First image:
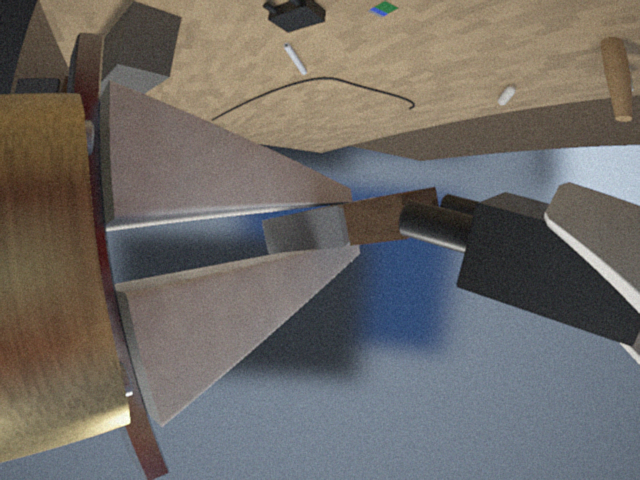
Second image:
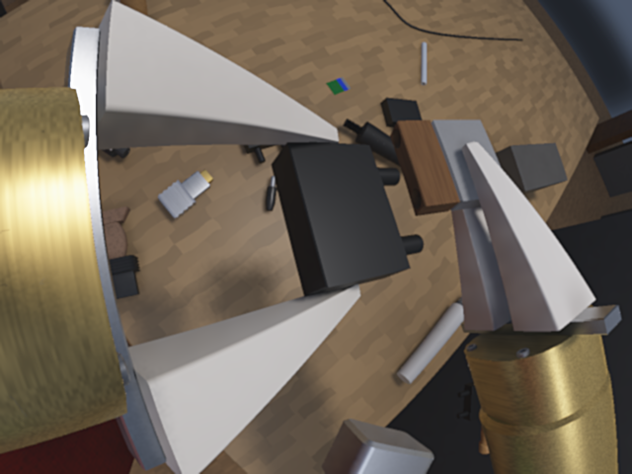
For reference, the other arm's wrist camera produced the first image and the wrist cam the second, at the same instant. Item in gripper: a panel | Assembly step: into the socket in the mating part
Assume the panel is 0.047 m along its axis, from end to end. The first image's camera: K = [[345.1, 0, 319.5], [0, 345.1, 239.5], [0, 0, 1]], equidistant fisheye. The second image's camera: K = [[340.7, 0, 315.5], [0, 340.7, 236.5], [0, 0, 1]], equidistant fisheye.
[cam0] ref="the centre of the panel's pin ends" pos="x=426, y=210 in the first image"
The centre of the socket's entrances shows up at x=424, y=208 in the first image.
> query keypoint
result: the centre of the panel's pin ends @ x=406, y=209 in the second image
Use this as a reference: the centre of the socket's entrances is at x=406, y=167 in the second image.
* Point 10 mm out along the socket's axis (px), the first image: x=459, y=202
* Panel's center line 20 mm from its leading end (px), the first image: x=511, y=234
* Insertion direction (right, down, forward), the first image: [-0.83, 0.11, 0.55]
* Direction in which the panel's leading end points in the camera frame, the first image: [-0.80, -0.27, 0.54]
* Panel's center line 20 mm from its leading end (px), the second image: x=365, y=212
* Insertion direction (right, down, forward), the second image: [0.98, -0.15, 0.16]
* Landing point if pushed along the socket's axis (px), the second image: x=418, y=207
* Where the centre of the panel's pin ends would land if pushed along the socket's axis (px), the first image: x=406, y=213
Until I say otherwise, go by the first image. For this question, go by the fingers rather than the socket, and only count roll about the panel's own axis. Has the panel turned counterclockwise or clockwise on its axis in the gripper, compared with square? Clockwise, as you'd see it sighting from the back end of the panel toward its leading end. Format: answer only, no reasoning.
Counterclockwise
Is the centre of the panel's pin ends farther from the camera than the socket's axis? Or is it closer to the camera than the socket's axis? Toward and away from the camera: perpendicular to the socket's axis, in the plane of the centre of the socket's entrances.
Closer
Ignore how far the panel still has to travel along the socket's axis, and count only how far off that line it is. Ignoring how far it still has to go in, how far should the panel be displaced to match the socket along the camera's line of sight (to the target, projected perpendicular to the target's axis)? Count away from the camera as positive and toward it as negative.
+16.8 mm
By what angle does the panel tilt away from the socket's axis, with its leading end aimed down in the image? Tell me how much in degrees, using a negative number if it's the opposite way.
-21.9
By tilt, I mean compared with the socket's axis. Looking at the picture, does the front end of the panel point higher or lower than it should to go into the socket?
higher
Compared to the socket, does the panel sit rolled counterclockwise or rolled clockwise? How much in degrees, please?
1.1 degrees clockwise
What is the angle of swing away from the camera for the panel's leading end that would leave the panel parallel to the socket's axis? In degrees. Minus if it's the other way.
-3.3
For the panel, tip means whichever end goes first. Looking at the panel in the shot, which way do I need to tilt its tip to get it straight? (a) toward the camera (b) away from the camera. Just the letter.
a
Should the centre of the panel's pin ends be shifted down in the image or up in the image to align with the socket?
Up
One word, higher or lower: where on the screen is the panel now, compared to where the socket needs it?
lower
